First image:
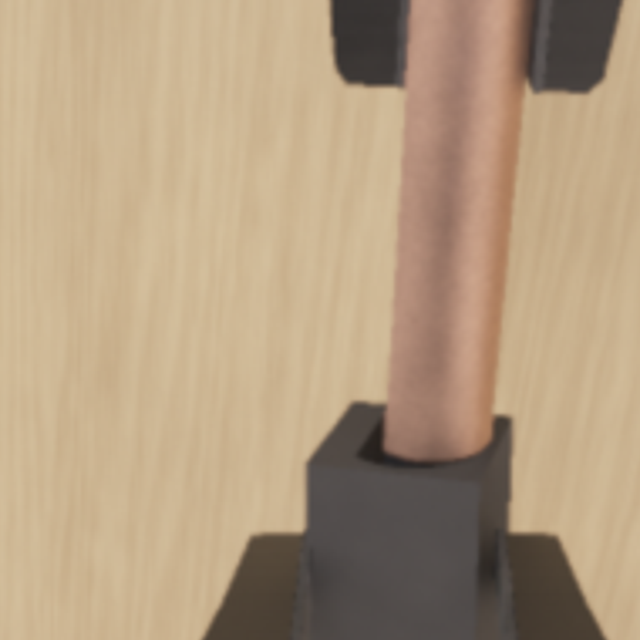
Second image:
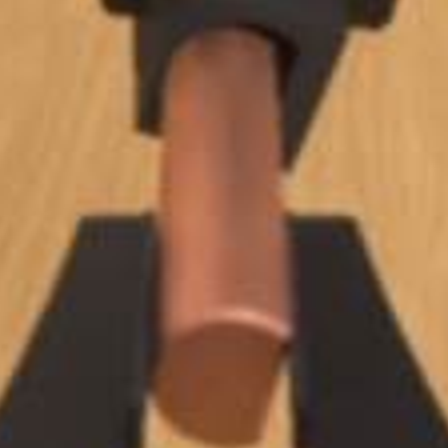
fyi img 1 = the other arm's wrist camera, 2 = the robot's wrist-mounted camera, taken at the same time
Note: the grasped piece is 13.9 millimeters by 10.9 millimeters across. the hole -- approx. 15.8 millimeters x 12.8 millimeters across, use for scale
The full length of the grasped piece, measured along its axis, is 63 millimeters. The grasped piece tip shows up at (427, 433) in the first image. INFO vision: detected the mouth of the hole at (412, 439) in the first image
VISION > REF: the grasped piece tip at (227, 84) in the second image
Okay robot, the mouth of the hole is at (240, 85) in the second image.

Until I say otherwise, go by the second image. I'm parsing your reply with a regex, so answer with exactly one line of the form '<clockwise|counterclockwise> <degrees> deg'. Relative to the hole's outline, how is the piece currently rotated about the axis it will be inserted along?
counterclockwise 7 deg

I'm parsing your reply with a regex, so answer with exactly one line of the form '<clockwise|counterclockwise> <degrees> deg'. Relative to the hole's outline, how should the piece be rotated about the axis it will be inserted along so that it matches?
clockwise 7 deg

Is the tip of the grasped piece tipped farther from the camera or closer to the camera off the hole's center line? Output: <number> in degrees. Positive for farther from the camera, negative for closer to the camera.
7

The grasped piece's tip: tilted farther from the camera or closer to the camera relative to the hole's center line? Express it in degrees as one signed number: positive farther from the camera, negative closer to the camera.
7

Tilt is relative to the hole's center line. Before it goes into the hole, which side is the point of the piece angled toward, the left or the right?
It's angled toward the right.

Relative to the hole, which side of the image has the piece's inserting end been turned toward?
Right

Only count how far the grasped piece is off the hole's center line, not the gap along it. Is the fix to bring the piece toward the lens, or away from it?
Away from the lens, 0.8 mm.

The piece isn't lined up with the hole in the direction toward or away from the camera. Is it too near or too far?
Too near
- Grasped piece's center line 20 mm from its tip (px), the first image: (440, 262)
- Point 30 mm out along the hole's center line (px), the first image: (414, 165)
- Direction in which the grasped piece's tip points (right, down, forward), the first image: [-0.06, 0.83, 0.55]
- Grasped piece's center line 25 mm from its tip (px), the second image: (228, 183)
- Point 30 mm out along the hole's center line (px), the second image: (257, 234)
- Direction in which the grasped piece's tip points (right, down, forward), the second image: [-0.02, -0.47, 0.88]
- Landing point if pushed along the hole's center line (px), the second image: (227, 80)
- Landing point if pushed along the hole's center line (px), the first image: (427, 441)
